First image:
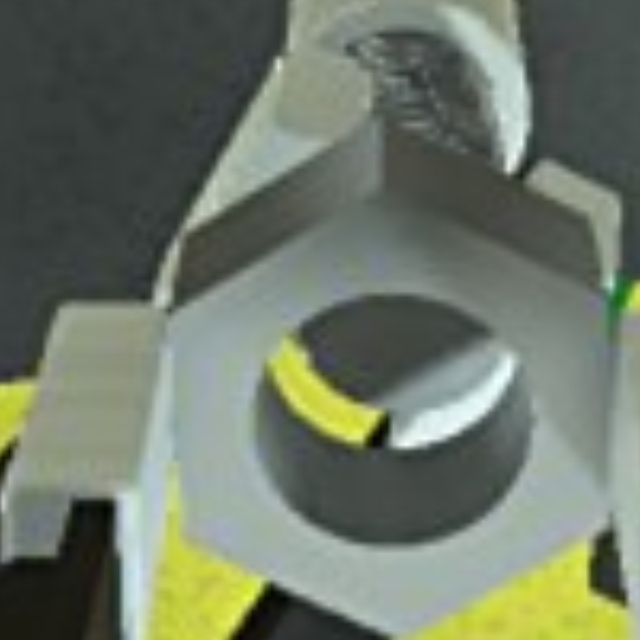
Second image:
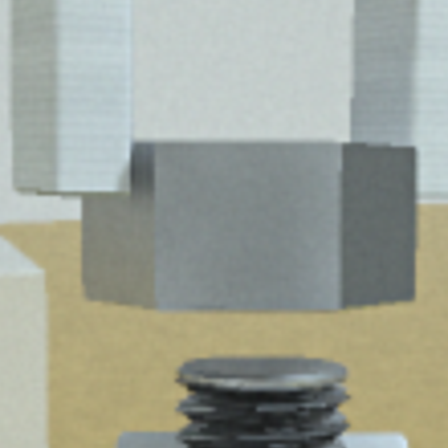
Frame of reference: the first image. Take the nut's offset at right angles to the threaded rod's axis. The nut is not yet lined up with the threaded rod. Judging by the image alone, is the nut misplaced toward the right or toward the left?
Toward the left
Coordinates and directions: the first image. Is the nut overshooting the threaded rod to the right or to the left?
left
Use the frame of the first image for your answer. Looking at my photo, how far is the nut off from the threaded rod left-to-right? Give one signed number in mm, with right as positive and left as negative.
-1.1 mm
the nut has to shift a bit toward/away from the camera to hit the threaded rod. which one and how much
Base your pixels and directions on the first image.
away, 1.4 mm
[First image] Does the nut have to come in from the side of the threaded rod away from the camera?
No
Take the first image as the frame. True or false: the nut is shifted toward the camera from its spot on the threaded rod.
True
